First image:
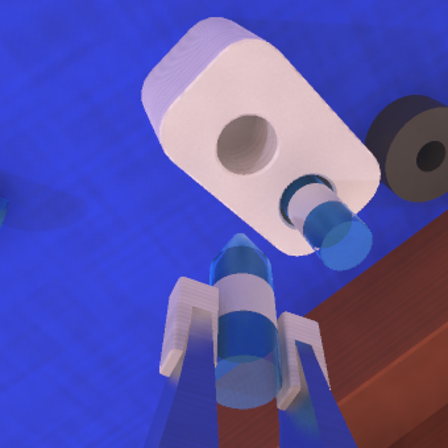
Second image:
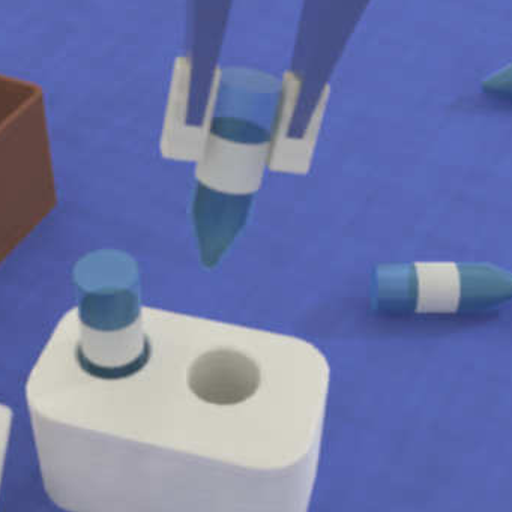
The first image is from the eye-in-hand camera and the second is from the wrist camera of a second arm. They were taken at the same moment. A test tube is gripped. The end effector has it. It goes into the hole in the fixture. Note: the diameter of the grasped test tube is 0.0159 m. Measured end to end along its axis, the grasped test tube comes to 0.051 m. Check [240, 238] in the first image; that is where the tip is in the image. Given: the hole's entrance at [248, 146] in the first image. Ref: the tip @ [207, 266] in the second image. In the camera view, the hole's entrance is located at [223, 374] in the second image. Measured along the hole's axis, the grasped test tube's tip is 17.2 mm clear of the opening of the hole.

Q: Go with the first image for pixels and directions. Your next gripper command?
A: Tilt the test tube's back end 15 degrees right and 5 degrees up in the image, pivoting on its tip. Move the test tube 7.7 mm right and 20.3 mm up in the image. Then push it straight in.
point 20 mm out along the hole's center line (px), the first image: [270, 173]
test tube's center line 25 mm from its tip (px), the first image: [241, 298]
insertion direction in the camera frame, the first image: [-0.30, -0.42, 0.86]
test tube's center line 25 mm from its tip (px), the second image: [227, 179]
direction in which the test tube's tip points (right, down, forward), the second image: [-0.17, 0.84, 0.51]
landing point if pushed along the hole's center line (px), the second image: [207, 314]
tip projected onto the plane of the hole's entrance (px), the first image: [224, 211]
